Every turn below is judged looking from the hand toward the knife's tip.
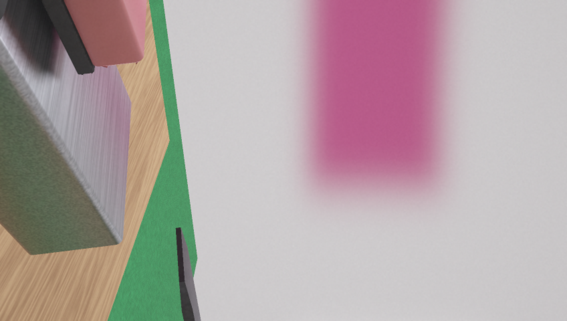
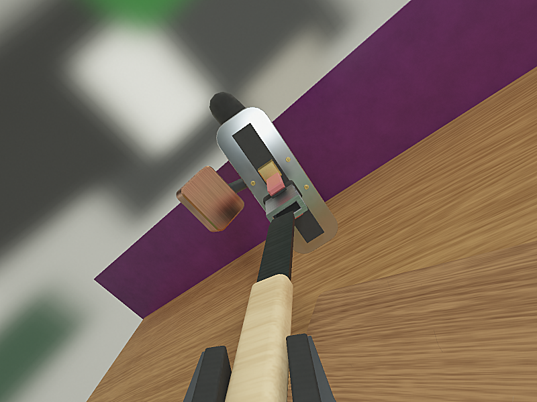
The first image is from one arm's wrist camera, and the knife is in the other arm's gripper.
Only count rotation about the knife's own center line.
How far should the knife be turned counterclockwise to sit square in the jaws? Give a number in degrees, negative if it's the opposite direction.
-21
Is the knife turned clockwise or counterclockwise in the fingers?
Counterclockwise
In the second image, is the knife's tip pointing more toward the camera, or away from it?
Away
